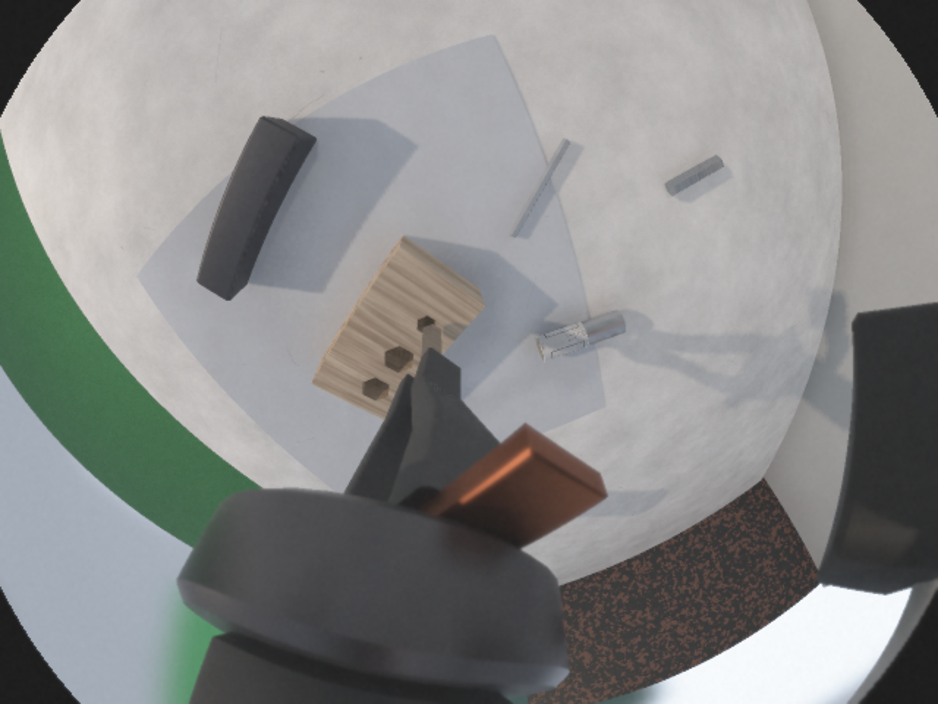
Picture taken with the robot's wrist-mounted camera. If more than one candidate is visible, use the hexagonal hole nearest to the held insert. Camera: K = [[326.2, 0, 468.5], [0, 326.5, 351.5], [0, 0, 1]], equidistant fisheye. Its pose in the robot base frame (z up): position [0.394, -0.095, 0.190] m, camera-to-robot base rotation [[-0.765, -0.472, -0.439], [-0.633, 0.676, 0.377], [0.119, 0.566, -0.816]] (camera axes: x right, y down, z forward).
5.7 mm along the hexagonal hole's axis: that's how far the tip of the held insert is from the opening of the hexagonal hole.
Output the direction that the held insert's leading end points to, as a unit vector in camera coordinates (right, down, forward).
[-0.09, -0.53, 0.84]

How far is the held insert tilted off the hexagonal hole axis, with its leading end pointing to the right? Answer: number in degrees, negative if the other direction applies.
2

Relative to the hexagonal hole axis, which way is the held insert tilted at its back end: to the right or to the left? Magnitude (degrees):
2° left

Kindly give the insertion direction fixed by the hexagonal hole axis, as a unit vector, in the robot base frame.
[0.00, 0.00, -1.00]

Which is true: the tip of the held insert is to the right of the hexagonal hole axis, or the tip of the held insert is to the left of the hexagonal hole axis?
right

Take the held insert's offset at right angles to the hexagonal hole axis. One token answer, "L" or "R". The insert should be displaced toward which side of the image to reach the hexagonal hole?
L

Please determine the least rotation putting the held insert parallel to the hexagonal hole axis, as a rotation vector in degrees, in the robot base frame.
[-1, -3, 0]

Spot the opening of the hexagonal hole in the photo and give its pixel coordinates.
(426,325)

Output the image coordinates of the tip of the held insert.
(431,333)

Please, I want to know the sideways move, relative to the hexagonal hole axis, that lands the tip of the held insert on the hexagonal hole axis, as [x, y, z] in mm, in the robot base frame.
[3.2, 0.2, 0.0]

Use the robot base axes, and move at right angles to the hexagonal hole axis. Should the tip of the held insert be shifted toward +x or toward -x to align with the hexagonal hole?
+x

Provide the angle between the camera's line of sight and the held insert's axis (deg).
29
